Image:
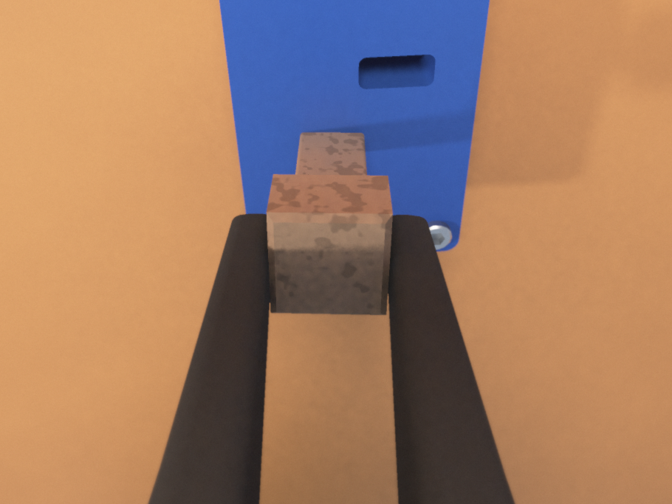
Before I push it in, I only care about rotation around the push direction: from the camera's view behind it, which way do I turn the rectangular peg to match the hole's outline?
Counterclockwise

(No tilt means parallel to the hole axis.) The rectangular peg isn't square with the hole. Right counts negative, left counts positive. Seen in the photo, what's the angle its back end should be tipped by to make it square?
-1.9°

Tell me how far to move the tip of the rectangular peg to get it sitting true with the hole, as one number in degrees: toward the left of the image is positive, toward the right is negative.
1.9°

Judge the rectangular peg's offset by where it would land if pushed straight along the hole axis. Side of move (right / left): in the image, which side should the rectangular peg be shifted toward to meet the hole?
Right

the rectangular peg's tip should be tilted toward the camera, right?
yes

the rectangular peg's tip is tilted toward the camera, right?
no

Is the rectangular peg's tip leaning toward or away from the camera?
It's leaning away from the camera.

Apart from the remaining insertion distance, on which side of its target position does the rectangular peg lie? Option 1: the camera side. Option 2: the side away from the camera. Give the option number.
2

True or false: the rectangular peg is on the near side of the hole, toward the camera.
False
